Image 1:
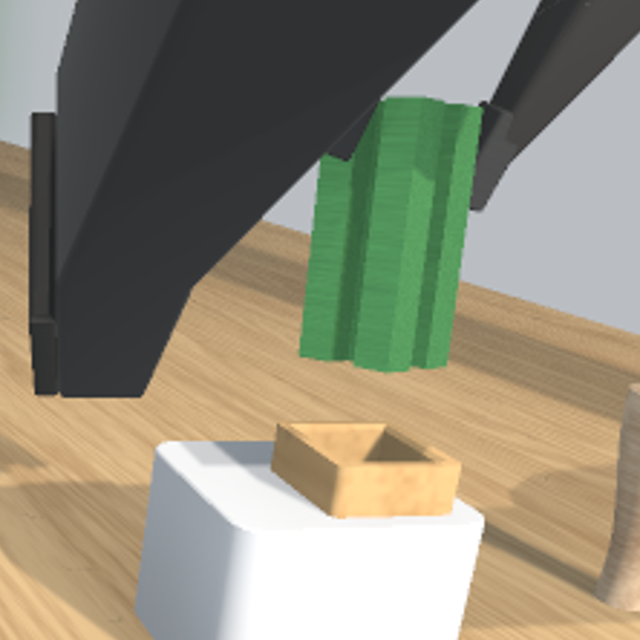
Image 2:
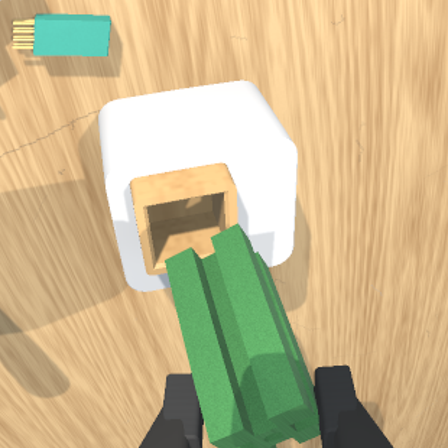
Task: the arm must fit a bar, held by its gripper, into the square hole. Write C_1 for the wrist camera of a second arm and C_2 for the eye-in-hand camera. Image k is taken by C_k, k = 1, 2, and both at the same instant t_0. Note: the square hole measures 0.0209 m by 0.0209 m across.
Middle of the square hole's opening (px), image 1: (366, 442)
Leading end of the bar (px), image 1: (372, 361)
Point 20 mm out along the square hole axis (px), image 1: (385, 345)
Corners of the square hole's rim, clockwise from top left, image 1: (295, 425), (384, 425), (441, 460), (347, 461)
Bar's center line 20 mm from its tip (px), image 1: (385, 256)
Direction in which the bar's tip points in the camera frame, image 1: [-0.06, 0.97, 0.22]
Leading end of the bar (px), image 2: (218, 263)
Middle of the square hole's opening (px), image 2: (189, 231)
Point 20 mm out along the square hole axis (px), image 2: (204, 281)
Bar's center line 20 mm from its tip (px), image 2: (238, 328)
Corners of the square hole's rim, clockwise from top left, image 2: (147, 208), (224, 194), (227, 252), (156, 266)
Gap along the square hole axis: 17.6 mm
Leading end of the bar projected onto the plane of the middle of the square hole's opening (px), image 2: (203, 220)
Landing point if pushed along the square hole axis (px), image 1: (356, 447)
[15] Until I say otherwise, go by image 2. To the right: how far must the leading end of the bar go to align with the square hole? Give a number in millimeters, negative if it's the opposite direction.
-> -4.6
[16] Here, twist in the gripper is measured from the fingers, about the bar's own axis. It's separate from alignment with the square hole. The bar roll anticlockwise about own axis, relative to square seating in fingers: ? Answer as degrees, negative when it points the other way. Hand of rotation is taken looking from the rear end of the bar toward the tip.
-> 21
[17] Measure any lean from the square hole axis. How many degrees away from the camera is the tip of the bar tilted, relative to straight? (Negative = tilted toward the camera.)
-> -6°
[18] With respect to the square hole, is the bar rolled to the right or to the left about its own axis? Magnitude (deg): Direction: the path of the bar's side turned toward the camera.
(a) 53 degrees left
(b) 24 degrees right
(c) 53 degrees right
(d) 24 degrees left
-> d
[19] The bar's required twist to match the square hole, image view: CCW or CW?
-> CW
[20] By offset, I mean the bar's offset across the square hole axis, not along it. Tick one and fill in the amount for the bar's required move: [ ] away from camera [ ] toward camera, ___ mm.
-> Away from camera, 2.2 mm
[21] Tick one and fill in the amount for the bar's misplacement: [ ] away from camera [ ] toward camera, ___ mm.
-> Toward camera, 2.2 mm
